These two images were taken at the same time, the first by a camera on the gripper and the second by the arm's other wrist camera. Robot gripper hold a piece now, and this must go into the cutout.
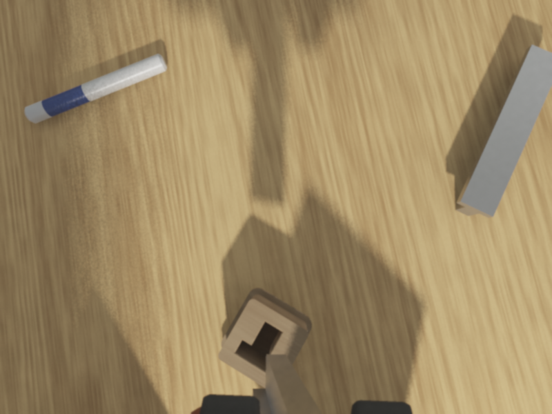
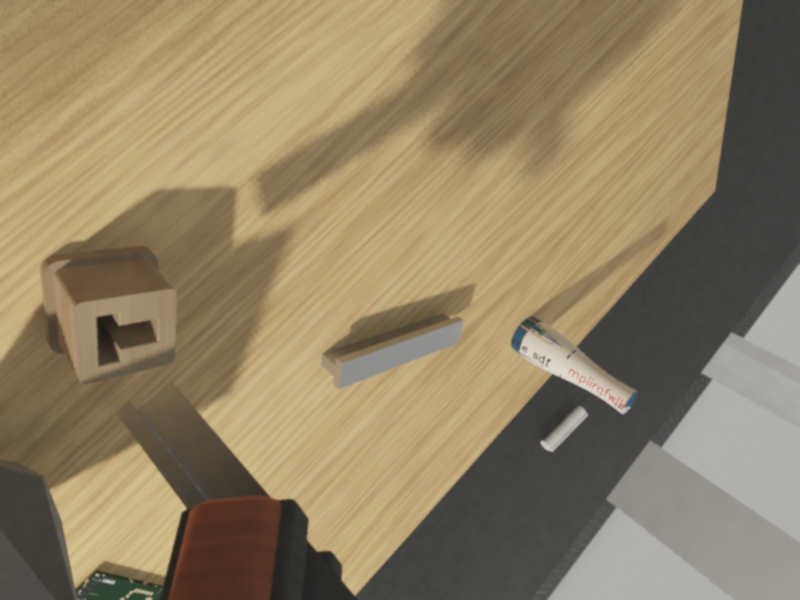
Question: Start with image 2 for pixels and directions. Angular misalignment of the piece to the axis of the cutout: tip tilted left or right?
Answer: left
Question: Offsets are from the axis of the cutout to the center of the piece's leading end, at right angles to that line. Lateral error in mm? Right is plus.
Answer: -3.8 mm
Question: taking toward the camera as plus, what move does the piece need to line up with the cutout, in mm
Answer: +5.0 mm
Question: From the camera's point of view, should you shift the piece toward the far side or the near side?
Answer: The near side
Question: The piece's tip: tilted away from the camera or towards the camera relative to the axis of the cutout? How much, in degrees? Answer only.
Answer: 7.3° towards
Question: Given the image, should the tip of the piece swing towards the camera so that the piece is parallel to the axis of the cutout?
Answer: no
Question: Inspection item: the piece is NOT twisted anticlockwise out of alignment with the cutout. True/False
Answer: False
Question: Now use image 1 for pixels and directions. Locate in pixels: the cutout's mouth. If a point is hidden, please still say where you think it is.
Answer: x=263, y=345
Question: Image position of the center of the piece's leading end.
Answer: x=275, y=377
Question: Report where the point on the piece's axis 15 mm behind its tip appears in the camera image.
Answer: x=281, y=394
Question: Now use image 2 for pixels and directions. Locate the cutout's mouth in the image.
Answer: x=129, y=336
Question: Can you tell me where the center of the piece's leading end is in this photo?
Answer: x=153, y=405
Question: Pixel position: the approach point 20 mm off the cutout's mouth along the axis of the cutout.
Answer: x=162, y=384
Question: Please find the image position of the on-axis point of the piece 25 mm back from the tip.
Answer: x=216, y=484
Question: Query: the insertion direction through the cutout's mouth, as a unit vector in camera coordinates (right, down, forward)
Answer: [-0.64, -0.47, 0.60]
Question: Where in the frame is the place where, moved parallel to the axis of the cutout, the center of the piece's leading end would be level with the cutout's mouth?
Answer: x=122, y=359
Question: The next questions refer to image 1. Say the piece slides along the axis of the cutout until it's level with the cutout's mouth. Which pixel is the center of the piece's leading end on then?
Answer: x=277, y=359
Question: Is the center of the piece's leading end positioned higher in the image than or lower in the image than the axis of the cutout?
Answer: lower
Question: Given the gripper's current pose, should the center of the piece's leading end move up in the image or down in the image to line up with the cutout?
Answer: up
